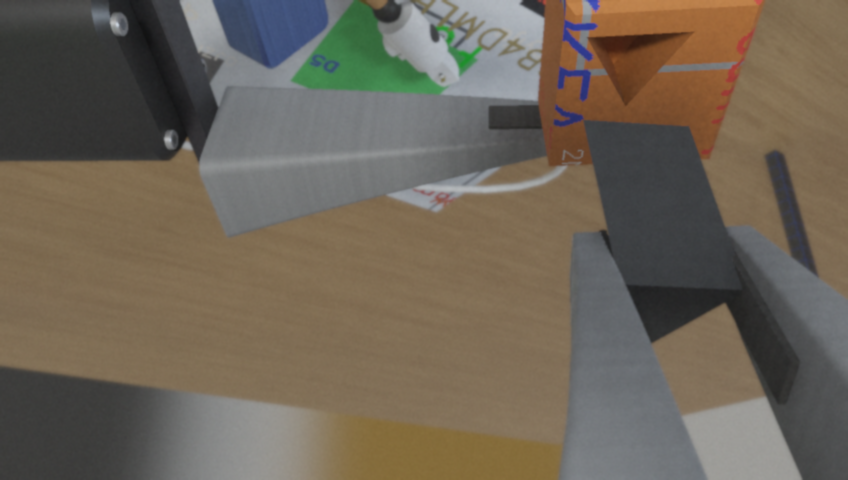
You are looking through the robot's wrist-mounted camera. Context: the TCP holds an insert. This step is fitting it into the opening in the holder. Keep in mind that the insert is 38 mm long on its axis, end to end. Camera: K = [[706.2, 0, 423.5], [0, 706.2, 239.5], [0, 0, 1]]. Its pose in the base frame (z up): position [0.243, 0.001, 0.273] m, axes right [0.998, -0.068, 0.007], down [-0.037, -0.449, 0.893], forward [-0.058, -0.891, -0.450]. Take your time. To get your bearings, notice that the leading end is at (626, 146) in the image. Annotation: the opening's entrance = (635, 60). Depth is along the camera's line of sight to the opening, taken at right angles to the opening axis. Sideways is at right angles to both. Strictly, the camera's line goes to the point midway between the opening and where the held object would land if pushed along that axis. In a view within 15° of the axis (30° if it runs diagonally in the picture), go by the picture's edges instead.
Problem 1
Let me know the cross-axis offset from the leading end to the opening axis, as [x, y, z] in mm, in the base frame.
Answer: [5.3, 3.3, -0.8]

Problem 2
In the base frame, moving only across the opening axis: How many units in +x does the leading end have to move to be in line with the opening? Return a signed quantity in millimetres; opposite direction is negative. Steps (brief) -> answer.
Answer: Move right ≈ 6.2 mm, along [0.94, 0.34, -0.09]
Move away from the camera ≈ -1.3 mm, along [0.35, -0.91, 0.20]
x: 6.2 × 0.94 + -1.3 × 0.35 = 5.4 mm
So: +5.4

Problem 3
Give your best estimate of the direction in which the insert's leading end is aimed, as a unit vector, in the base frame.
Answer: [-0.01, -0.22, -0.98]

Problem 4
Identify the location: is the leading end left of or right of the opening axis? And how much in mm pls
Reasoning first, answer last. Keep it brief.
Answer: Leading end at (626, 146), opening at (635, 60)
Gap along the axis ≈ 22.1 mm
Pushed straight in, it lands at (607, 74)
Its miss has a component of 30.9 px left
Scale that way ≈ 4.99 px/mm
Offset = 30.9 / 4.99 = 6.2 mm
So: left, 6.2 mm

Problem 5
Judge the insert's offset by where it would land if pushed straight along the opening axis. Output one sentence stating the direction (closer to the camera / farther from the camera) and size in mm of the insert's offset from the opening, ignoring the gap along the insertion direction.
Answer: The insert is 1.3 mm farther from the camera.

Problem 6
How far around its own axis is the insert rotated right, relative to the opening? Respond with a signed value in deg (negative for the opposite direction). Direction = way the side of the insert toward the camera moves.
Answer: +8

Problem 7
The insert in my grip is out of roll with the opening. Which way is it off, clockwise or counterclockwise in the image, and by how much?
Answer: Clockwise, by 8°.
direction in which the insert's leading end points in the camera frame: [0.00, -0.77, 0.63]
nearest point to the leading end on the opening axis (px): (657, 131)
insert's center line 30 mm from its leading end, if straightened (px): (660, 269)
